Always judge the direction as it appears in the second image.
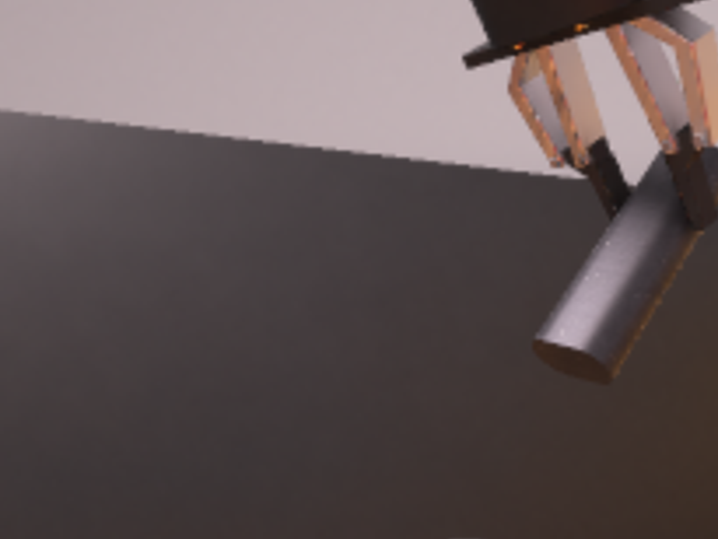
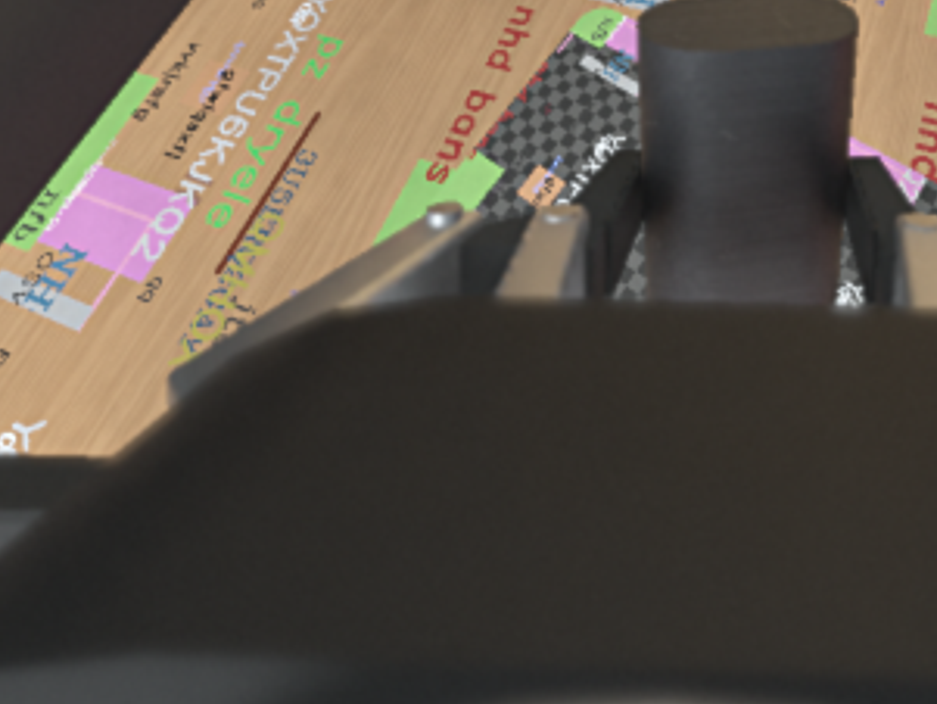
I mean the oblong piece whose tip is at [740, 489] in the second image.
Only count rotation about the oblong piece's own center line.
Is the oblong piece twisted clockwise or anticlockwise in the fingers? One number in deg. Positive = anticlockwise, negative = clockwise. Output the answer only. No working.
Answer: 14
